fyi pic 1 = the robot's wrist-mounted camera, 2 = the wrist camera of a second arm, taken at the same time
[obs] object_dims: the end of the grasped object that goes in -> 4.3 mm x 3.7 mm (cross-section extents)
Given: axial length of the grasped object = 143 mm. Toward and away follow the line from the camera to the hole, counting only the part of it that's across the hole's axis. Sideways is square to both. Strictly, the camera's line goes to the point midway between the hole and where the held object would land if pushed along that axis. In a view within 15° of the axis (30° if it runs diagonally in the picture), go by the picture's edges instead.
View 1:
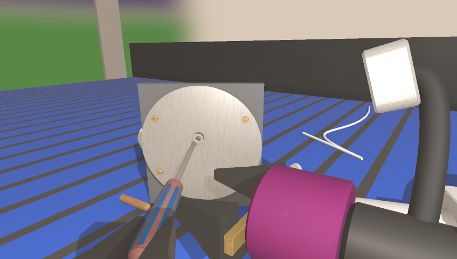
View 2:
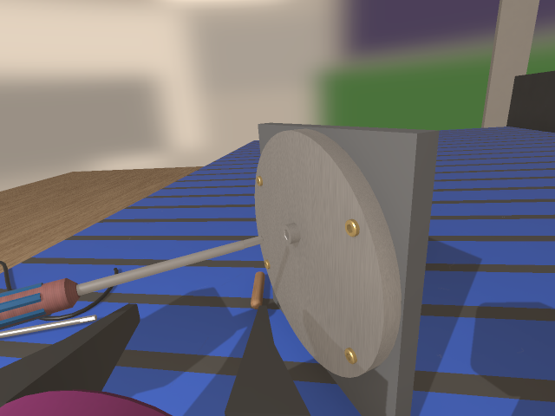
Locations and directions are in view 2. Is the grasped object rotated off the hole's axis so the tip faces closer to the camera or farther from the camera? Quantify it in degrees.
farther, 2°
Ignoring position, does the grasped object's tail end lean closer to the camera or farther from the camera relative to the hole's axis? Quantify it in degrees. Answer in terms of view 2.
closer, 2°
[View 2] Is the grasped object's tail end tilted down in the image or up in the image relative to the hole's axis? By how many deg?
down, 1°
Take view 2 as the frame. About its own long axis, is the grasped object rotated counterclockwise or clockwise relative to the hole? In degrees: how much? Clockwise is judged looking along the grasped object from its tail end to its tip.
Unclear from this view: probably between 15° clockwise and 38° counterclockwise. I'd look again from closer, or from another side.
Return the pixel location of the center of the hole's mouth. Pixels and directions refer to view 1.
[198, 138]
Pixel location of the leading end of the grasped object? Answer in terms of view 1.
[194, 143]
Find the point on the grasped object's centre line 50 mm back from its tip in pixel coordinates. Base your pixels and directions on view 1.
[183, 166]
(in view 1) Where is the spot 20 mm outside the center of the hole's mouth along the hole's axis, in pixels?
[194, 146]
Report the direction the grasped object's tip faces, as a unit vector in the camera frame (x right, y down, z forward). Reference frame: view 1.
[0.04, -0.30, 0.95]
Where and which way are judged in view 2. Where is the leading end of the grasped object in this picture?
[261, 239]
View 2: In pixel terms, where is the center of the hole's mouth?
[286, 234]
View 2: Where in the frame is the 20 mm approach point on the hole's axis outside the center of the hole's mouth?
[248, 244]
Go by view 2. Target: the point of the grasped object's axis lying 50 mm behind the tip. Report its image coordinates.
[152, 269]
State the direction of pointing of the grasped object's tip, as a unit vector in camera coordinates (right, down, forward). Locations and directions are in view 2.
[0.89, -0.21, 0.41]
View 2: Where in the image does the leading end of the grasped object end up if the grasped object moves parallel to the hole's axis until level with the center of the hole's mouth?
[285, 233]
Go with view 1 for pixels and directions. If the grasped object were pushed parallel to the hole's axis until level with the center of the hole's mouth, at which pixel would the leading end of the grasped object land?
[196, 138]
